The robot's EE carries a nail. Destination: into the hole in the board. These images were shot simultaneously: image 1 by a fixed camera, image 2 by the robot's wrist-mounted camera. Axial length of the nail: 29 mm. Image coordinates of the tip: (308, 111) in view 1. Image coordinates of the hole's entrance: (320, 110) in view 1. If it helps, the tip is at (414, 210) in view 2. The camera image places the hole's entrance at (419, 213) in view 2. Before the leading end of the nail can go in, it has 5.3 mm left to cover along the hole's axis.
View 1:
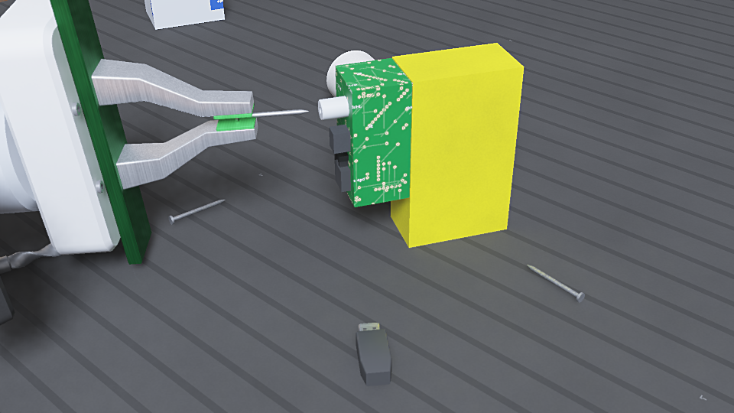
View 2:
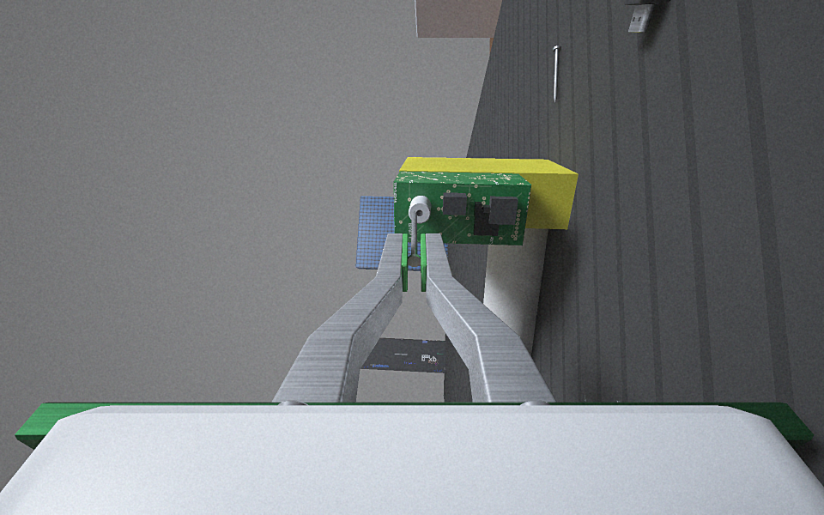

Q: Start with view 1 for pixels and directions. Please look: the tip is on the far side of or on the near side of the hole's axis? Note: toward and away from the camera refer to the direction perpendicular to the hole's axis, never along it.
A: near side
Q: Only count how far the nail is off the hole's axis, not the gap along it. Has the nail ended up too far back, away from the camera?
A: No
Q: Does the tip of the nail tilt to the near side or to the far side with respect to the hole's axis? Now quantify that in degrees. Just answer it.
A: near side, 16 degrees
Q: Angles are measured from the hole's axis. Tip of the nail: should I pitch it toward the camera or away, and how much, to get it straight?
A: Away, 16°
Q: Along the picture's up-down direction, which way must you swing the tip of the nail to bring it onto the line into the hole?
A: Upward
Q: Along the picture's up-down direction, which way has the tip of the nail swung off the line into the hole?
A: Downward
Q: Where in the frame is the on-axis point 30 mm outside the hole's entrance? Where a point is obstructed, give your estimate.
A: (245, 121)
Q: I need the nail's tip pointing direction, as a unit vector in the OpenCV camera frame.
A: [1.00, -0.07, -0.02]
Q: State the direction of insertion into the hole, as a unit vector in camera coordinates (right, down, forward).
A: [0.96, -0.17, 0.24]
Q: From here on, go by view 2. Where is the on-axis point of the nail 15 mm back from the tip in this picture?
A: (414, 234)
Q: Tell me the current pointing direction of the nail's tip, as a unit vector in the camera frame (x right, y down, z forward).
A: [0.00, -0.64, 0.77]
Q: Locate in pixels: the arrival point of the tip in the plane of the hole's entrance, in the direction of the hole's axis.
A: (415, 206)
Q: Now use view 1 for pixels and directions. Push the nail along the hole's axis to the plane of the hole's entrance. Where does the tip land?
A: (321, 109)
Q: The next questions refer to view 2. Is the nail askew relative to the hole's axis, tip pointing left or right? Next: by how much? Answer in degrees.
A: left, 7 degrees
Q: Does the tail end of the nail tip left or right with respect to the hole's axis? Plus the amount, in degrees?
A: right, 7 degrees
